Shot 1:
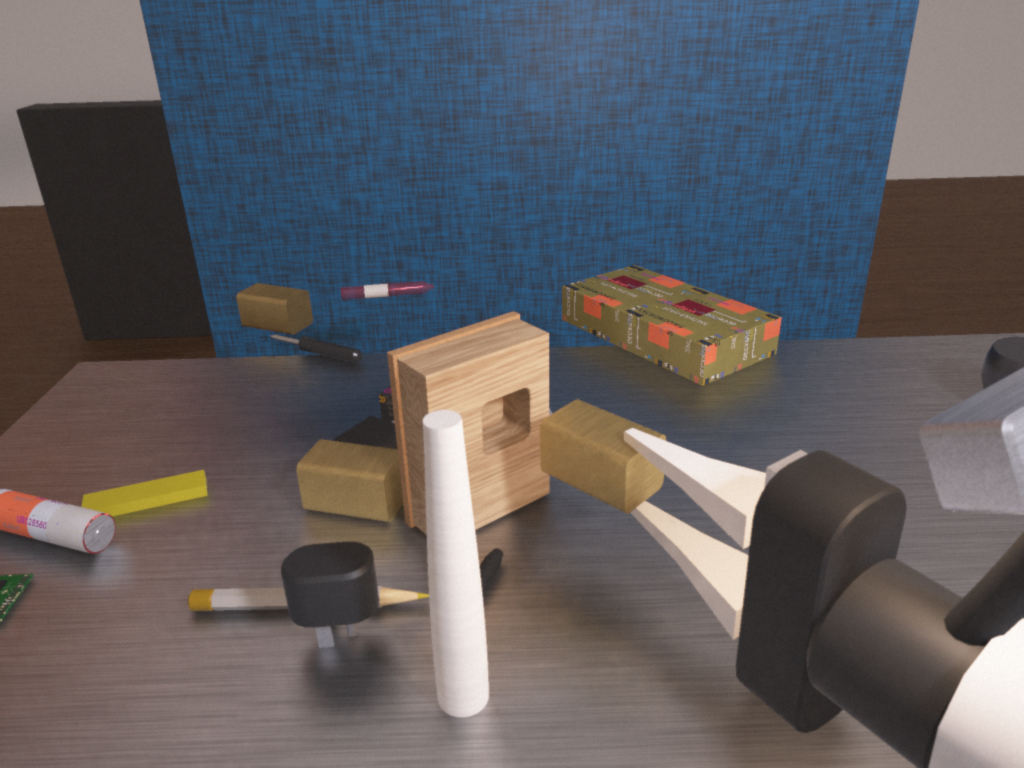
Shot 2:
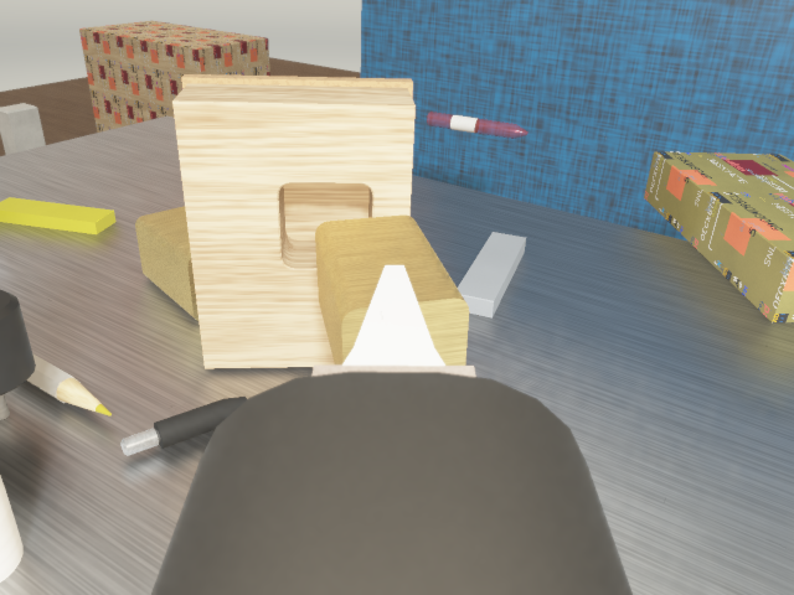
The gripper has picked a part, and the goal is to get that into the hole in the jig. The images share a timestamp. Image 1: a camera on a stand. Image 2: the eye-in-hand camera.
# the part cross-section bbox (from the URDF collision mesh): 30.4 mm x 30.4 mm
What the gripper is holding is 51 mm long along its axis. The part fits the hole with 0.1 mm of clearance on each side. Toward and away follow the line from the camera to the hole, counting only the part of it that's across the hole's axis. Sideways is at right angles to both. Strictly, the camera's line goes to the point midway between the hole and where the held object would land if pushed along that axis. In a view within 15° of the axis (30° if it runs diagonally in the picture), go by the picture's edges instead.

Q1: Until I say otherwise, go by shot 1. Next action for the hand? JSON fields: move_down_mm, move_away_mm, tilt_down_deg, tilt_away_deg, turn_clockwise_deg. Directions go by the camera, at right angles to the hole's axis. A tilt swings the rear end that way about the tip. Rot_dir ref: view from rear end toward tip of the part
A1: {"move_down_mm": 8.1, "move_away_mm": -9.4, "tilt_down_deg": 5, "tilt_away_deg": -6, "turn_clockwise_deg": 2}
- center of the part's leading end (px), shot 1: (560, 435)
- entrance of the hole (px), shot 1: (507, 422)
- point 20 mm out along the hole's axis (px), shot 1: (532, 437)
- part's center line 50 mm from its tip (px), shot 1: (644, 473)
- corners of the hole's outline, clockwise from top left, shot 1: (481, 405), (530, 386), (531, 437), (484, 458)
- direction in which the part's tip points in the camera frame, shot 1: [-0.72, -0.31, 0.62]
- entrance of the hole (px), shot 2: (326, 227)
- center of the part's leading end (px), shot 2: (367, 264)
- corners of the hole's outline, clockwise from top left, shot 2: (277, 183), (373, 184), (371, 268), (282, 268)
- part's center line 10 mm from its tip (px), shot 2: (373, 279)
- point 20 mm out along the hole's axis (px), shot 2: (325, 253)
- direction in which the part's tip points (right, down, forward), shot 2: [-0.22, -0.49, 0.85]
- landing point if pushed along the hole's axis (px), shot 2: (363, 229)
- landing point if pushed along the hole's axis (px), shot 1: (526, 414)
